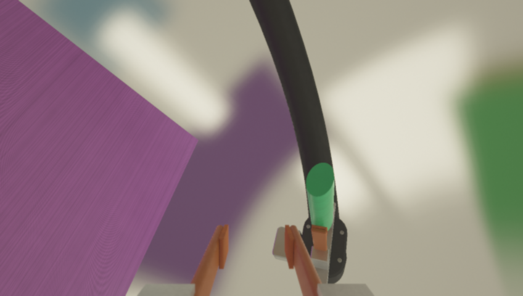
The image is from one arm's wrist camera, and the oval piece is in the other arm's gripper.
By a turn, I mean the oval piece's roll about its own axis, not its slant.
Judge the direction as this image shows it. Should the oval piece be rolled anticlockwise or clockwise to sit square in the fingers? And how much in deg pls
anticlockwise, 10.2°
